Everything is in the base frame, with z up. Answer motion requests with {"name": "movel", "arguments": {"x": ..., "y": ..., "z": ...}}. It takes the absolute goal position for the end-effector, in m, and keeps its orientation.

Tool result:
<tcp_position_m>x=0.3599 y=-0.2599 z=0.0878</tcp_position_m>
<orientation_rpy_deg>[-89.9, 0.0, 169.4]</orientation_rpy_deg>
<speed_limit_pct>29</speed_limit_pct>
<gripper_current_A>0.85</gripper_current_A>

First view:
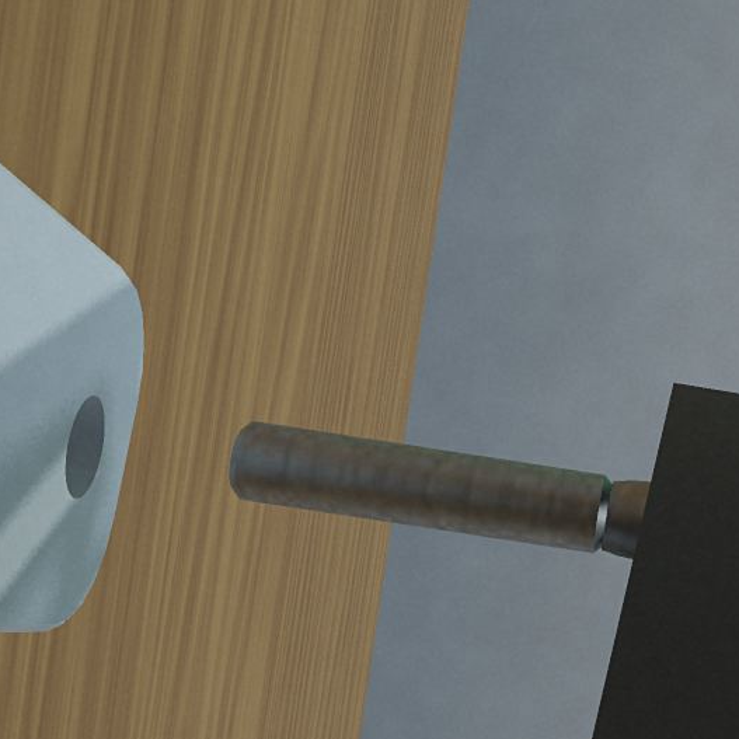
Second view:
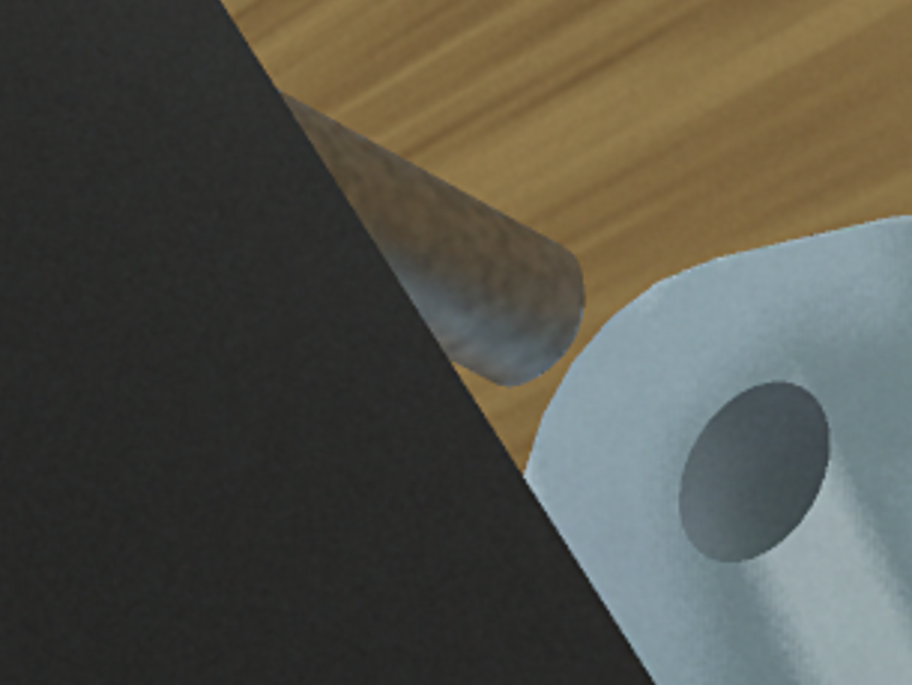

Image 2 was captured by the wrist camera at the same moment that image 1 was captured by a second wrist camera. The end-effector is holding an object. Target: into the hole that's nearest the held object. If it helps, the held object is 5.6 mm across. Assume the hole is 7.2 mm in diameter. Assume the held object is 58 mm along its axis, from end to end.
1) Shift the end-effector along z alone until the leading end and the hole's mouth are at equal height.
{"name": "movel", "arguments": {"x": 0.3599, "y": -0.2599, "z": 0.0778}}

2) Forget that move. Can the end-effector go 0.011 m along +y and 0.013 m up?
{"name": "movel", "arguments": {"x": 0.3599, "y": -0.2489, "z": 0.1008}}

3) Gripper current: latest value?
0.85 A
